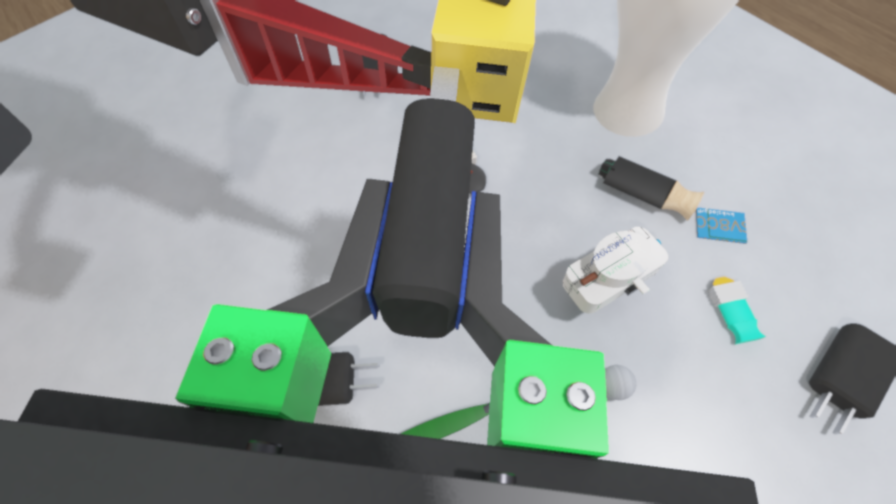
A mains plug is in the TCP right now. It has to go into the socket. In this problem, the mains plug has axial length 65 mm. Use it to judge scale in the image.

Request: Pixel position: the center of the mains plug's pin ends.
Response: [446, 87]
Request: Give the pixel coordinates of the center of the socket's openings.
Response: [488, 89]
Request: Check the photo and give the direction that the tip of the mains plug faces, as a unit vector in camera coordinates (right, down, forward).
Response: [0.09, -0.90, 0.42]
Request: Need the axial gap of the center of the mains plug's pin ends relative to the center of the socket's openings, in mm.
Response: 1 mm
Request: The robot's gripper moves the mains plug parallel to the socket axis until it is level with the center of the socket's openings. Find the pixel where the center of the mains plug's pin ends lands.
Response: [446, 85]
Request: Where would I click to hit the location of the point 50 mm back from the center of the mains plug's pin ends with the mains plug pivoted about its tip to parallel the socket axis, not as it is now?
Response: [418, 248]
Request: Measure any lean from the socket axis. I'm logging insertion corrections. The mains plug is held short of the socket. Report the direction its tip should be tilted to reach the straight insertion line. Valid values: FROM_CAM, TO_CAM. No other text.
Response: FROM_CAM
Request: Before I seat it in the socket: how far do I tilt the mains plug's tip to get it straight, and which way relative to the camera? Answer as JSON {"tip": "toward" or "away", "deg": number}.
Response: {"tip": "away", "deg": 4}
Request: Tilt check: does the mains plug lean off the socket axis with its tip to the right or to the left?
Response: left
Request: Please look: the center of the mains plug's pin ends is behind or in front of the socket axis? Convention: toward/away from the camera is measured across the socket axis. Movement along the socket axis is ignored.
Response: behind
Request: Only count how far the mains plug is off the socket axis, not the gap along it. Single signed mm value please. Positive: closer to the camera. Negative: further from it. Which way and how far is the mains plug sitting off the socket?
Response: -1
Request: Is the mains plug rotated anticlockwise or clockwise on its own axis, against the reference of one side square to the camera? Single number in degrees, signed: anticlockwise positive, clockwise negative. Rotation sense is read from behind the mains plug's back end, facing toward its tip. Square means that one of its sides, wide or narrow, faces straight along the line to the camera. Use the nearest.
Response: 4
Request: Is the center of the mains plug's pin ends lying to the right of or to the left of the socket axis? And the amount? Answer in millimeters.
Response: left, 11 mm
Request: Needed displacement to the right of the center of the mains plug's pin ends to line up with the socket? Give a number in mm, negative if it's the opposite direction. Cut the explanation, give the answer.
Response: 11
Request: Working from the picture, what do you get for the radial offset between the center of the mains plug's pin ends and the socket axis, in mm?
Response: 11 mm
